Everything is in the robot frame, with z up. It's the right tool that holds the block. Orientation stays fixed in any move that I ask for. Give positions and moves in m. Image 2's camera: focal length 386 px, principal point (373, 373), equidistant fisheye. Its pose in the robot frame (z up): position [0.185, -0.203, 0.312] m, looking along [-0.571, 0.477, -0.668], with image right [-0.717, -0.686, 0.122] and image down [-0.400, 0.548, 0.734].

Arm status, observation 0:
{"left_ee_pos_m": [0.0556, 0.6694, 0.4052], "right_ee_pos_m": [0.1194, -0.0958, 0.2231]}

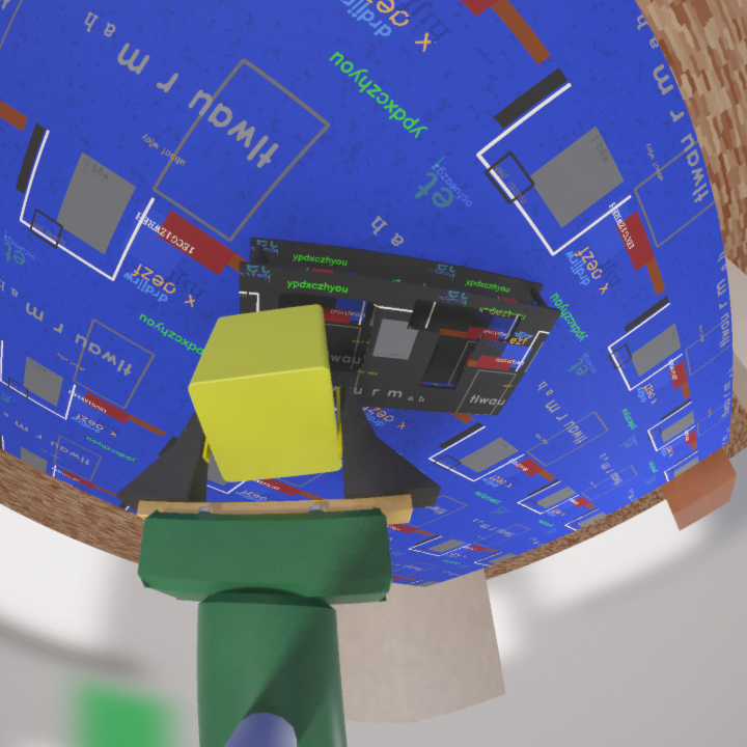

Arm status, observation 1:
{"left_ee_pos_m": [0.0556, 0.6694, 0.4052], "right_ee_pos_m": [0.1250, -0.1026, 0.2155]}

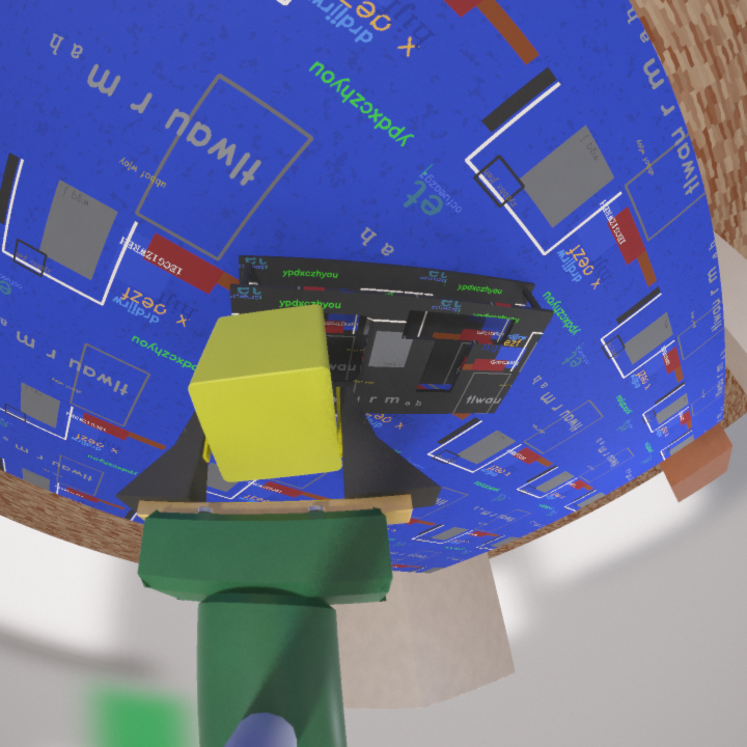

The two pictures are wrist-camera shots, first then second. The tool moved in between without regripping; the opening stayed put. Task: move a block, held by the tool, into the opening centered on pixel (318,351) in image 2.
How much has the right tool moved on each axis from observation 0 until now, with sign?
[0.0056, -0.0068, -0.0076]
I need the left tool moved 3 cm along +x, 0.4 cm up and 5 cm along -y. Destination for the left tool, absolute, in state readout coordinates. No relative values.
[0.0856, 0.6194, 0.4092]
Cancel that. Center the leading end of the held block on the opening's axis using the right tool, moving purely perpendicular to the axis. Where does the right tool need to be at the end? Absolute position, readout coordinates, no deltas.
[0.0908, -0.0905, 0.2155]
